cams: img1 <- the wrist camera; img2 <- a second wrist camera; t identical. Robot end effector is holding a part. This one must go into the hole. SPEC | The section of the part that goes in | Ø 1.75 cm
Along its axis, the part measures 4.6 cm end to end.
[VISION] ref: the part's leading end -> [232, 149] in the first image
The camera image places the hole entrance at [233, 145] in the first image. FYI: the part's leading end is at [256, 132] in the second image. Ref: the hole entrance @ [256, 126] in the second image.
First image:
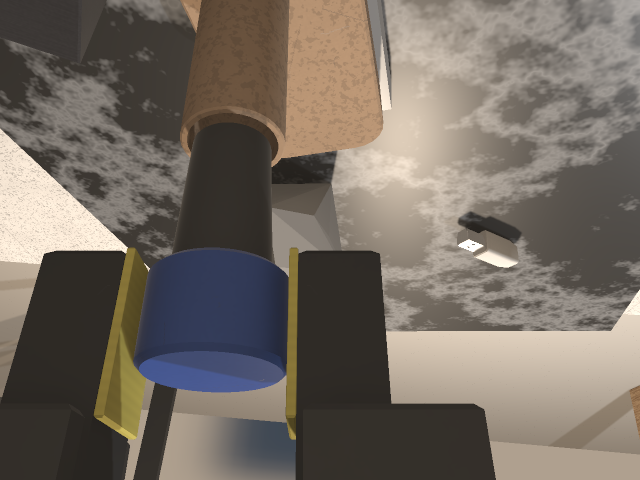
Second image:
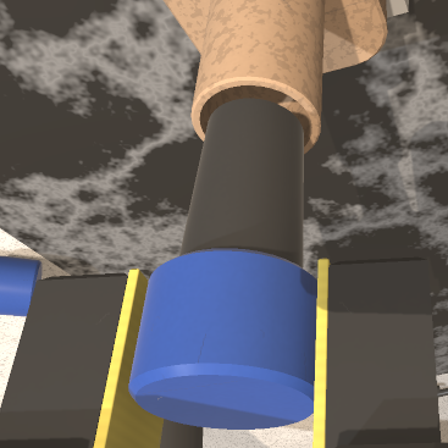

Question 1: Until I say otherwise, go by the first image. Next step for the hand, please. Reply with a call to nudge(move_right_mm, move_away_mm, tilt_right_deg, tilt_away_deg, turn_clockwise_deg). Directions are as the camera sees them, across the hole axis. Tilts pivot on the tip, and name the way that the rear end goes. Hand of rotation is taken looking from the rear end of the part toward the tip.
nudge(0.0, 0.2, 0, 0, 0)
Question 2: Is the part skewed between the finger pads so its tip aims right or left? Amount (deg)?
0°
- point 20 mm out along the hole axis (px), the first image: [225, 228]
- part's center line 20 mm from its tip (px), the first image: [225, 234]
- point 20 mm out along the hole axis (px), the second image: [246, 227]
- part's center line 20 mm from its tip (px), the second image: [245, 234]
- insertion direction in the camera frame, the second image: [0.00, -0.86, 0.51]
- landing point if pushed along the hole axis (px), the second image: [256, 127]
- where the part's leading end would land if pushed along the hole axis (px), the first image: [232, 144]
